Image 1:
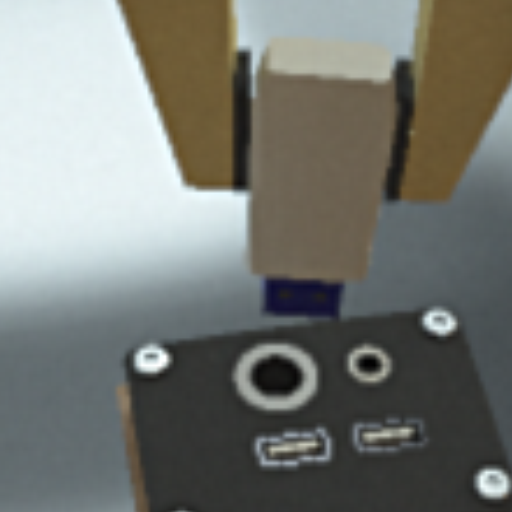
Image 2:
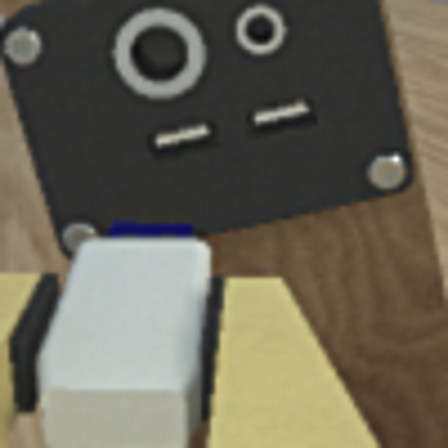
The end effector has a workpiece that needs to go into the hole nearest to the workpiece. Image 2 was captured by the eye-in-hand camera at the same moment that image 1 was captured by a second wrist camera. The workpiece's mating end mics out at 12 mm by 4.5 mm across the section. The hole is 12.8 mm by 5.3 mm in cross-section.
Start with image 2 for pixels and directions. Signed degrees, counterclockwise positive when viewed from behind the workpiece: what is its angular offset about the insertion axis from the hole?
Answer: -13.4
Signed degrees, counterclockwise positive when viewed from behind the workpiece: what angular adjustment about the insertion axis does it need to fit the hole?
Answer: +13.4
